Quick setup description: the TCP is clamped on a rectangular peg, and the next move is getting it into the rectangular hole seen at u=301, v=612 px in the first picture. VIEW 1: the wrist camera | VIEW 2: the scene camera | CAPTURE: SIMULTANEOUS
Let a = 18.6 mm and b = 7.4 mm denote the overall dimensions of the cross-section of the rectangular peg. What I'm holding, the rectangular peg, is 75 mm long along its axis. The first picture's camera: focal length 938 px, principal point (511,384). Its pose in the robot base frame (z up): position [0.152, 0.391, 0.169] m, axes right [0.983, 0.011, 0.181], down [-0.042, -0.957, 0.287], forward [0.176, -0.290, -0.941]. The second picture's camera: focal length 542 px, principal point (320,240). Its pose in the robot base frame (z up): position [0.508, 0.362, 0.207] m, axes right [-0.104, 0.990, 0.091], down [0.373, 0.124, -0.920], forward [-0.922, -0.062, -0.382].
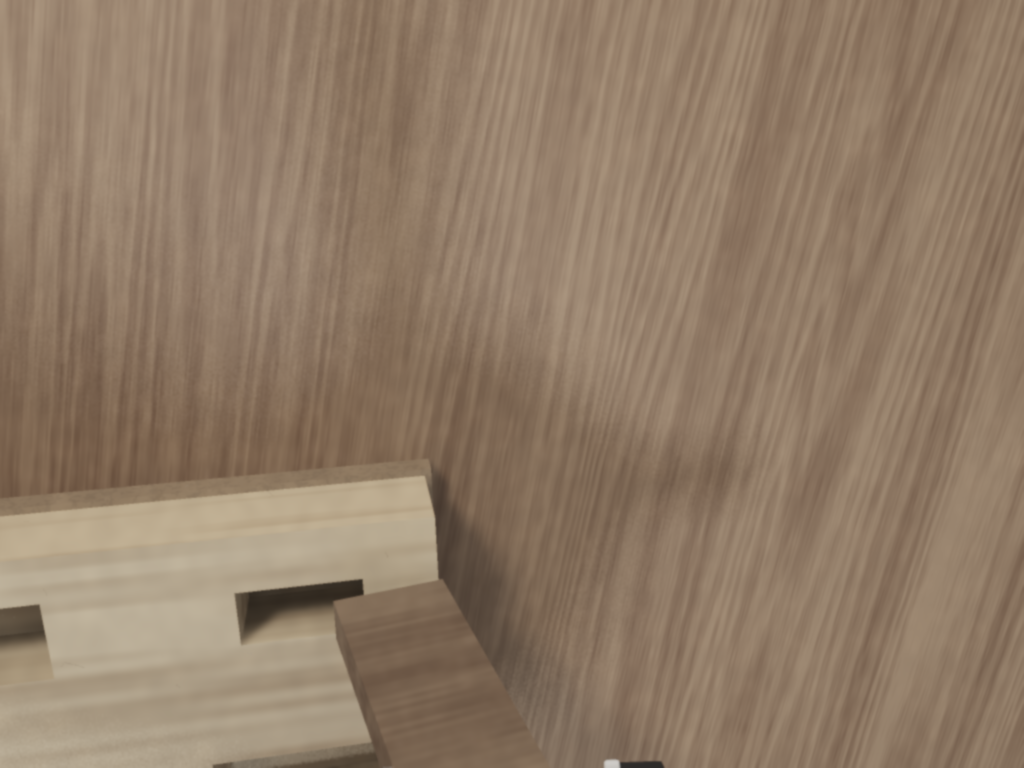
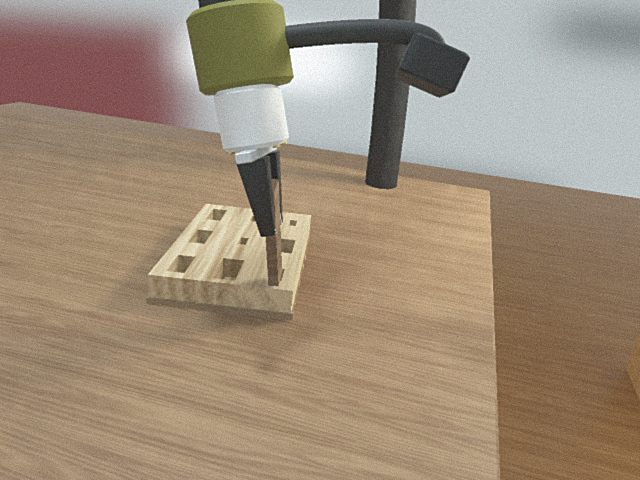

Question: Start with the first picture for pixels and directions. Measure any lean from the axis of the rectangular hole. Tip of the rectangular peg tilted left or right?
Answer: Left
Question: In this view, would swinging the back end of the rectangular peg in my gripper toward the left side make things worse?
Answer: No
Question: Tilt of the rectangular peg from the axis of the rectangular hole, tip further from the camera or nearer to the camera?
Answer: Nearer
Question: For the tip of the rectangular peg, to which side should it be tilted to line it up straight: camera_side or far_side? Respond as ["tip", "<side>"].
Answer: ["tip", "far_side"]
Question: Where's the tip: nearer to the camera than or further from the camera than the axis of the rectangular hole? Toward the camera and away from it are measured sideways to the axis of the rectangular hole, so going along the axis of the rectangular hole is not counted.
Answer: Nearer
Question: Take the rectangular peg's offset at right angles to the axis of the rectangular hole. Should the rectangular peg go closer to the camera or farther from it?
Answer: Farther
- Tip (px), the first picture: (389,608)
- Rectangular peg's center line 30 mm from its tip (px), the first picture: (442,724)
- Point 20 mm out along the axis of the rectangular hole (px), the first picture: (298,680)
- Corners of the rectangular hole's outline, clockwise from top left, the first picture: (234,593), (362,578), (367,630), (241,645)
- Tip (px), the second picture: (275,278)
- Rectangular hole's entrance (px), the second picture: (276,274)
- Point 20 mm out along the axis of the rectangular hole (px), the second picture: (278,250)
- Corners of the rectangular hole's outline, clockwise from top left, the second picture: (272,267), (284,268), (281,281), (267,279)
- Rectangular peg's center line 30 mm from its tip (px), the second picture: (273,243)
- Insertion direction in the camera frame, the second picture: [-0.09, 0.92, 0.38]
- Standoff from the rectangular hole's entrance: 4 mm
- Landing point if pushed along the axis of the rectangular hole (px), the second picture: (275,283)
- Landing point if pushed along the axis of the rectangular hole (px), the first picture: (388,596)
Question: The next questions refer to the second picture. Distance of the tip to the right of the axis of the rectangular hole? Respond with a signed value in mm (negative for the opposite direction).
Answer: -1
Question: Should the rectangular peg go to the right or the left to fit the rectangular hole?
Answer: It should go to the right.
